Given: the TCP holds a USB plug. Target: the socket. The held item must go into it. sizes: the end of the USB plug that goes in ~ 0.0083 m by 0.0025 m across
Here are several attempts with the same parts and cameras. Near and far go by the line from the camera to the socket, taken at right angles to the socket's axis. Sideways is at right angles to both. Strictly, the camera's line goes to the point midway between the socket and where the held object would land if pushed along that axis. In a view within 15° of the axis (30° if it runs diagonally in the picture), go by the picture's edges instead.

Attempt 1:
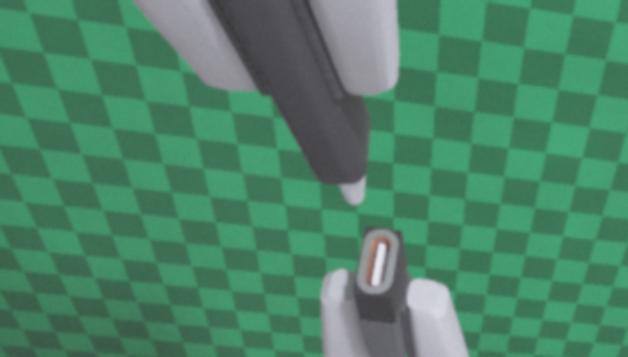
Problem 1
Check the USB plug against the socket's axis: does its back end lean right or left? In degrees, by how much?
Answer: Left, 7°
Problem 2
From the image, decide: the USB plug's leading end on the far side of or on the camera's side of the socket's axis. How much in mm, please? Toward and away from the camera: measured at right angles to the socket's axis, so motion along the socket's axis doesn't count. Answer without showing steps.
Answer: Far side, 5.6 mm
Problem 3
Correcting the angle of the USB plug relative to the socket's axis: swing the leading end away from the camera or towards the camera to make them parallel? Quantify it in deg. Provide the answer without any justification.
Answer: Towards, 7°
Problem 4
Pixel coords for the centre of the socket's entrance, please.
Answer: (378, 261)

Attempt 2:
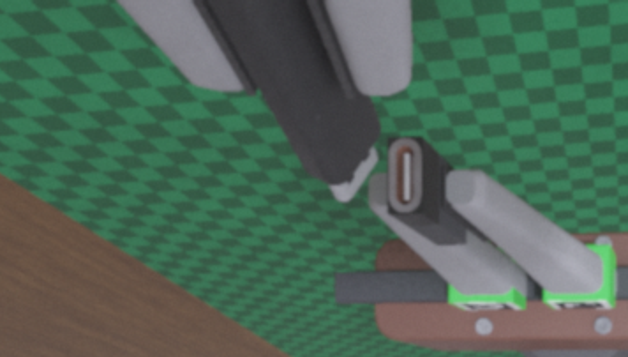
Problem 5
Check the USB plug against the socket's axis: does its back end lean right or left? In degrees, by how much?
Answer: Right, 9°
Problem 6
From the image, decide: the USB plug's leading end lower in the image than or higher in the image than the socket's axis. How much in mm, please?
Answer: Lower, 3.3 mm
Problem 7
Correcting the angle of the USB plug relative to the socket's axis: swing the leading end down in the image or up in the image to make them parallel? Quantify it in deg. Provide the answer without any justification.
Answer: Up, 14°
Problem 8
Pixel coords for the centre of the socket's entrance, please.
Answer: (405, 175)

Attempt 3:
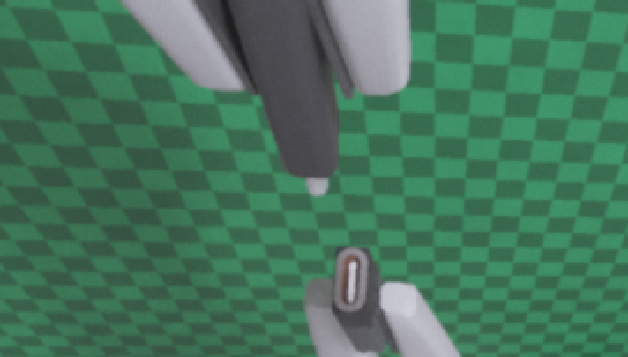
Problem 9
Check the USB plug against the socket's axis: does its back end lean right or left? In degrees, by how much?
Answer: Right, 4°
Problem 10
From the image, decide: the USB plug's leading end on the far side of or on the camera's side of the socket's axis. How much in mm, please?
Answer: Far side, 5.2 mm
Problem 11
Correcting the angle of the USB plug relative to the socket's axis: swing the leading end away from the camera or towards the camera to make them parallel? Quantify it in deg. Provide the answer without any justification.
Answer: Towards, 2°
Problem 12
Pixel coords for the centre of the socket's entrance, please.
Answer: (350, 279)

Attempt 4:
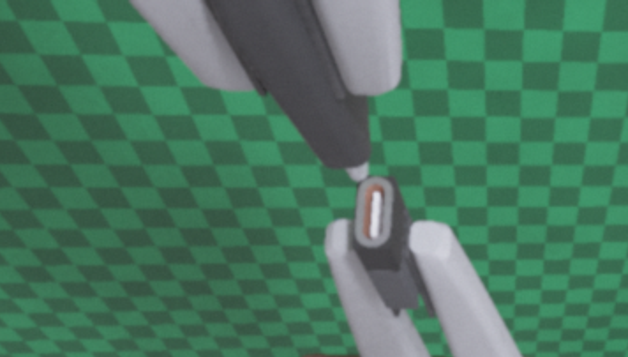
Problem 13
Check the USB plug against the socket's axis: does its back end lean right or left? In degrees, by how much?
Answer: Left, 4°
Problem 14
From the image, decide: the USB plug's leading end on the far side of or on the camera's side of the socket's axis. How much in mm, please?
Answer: Far side, 4.0 mm
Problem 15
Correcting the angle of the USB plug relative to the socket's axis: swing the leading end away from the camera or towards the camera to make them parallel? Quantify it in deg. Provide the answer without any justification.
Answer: Towards, 8°
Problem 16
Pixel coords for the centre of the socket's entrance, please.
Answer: (374, 211)

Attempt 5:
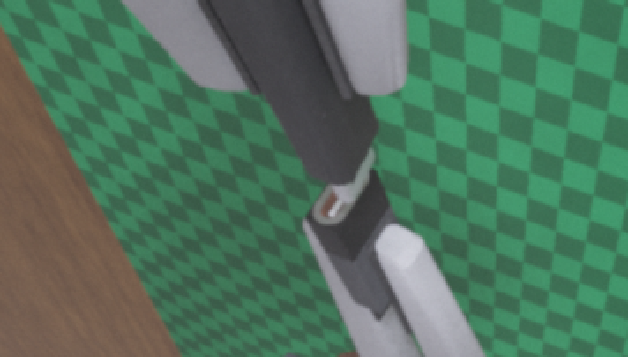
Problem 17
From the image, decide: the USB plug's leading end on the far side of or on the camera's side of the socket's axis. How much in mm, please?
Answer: Camera's side, 3.7 mm
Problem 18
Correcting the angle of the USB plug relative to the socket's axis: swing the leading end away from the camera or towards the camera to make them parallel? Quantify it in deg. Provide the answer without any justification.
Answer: Towards, 9°
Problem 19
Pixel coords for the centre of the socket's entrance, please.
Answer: (341, 193)

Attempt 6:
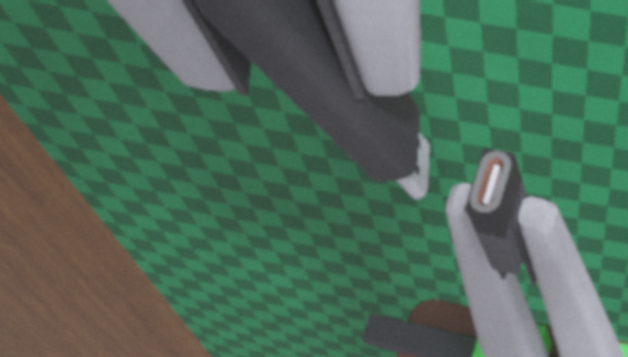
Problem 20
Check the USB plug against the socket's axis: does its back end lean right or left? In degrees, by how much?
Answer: Left, 10°
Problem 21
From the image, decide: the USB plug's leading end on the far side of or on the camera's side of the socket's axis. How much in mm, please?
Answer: Camera's side, 7.3 mm
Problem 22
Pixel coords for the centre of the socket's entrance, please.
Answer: (490, 181)

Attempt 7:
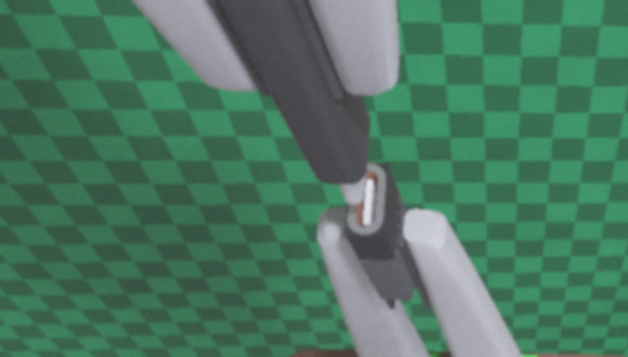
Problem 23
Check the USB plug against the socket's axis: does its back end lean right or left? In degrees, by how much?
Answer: 0°
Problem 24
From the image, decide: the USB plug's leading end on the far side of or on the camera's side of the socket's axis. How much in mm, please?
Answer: 0.0 mm
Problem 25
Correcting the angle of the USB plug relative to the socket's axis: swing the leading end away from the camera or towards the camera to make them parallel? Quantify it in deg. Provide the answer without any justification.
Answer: 0°
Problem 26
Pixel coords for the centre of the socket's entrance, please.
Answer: (366, 198)

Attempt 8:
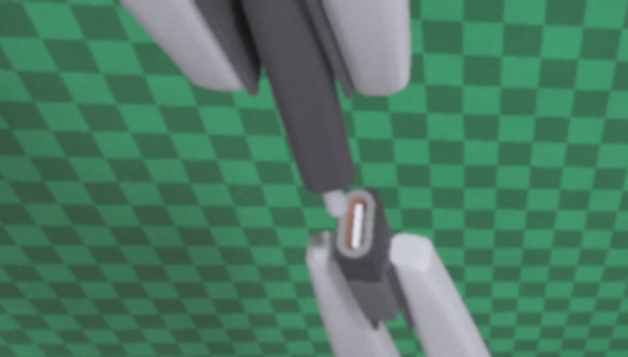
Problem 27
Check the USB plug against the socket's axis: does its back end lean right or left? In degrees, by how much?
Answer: Right, 5°
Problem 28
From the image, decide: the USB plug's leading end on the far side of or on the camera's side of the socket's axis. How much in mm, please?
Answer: Camera's side, 0.9 mm
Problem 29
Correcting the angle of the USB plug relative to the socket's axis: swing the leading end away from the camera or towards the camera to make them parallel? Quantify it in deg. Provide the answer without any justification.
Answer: Away, 2°
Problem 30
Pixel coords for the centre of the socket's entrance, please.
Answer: (355, 223)
